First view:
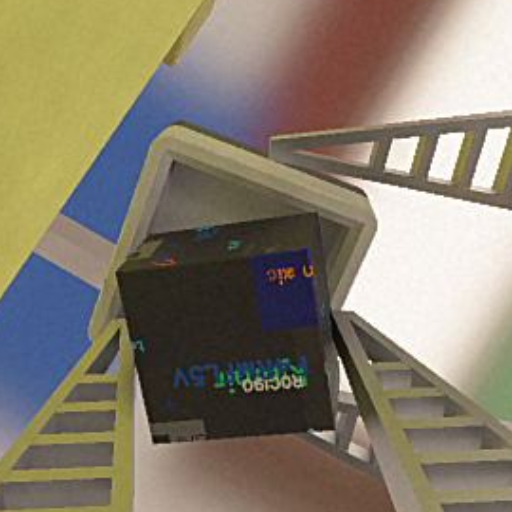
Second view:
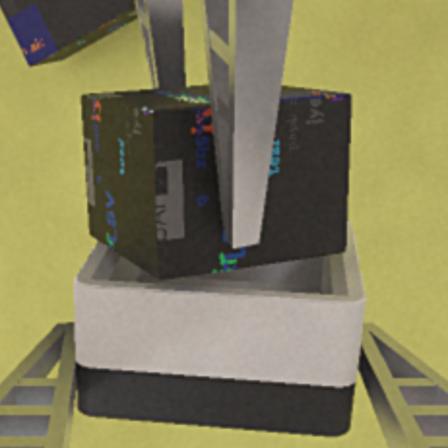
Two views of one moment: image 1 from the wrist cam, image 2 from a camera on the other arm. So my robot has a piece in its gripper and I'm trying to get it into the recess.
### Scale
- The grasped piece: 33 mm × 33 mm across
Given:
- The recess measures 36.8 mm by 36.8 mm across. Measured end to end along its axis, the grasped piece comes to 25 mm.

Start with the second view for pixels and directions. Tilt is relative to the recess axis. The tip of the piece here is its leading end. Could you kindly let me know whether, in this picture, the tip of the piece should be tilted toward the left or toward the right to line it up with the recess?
The tip should be tilted toward the left.

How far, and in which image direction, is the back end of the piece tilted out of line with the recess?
3° to the left

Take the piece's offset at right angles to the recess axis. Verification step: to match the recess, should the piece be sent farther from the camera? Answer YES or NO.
YES

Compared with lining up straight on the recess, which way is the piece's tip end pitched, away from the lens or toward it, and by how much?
Toward the lens, 4°

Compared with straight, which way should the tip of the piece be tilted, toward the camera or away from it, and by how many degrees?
Away from the camera, 4°

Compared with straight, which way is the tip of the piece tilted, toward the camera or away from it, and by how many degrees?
Toward the camera, 4°

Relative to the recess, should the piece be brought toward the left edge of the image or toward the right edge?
It should be brought toward the right edge.
